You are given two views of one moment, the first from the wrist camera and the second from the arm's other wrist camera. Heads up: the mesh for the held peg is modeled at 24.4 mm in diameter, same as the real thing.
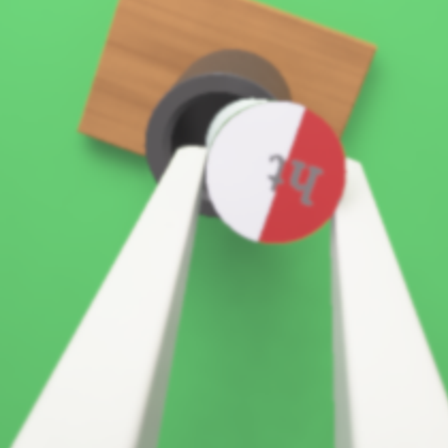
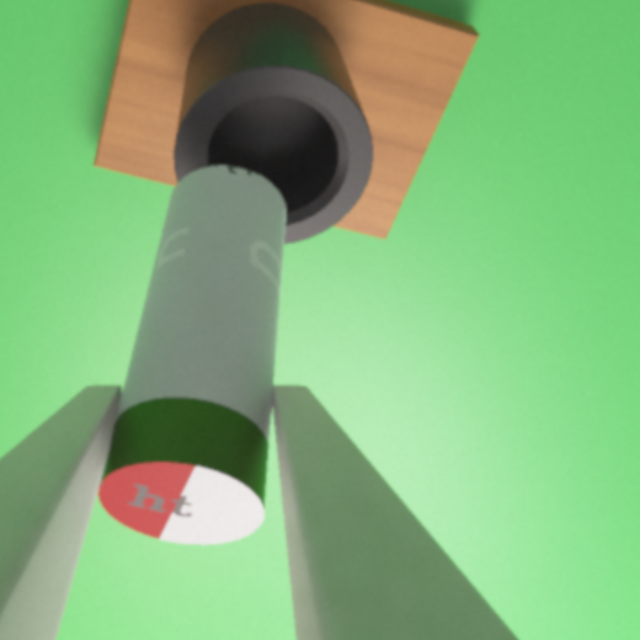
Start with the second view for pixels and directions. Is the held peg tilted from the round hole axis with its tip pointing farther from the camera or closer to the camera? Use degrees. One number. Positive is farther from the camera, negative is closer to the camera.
-12
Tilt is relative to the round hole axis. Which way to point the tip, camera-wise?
Away from the camera.
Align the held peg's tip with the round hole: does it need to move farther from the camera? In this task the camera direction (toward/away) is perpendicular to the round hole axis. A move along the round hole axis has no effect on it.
No
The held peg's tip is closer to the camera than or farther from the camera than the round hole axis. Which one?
Farther
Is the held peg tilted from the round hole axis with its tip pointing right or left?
Right
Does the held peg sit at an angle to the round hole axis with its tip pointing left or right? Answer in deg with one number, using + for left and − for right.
-6
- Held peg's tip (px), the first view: [252, 145]
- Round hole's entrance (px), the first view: [219, 147]
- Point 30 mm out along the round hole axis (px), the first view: [206, 182]
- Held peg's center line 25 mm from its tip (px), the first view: [259, 153]
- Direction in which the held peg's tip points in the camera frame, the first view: [-0.07, 0.02, 1.00]
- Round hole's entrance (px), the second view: [273, 162]
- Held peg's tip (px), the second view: [227, 211]
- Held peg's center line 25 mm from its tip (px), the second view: [212, 303]
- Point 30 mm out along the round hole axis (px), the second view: [281, 234]
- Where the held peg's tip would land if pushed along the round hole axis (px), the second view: [227, 183]
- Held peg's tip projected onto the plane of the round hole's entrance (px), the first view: [254, 132]
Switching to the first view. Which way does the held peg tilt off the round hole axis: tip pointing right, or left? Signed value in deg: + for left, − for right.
3
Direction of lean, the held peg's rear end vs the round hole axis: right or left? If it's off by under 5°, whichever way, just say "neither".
neither
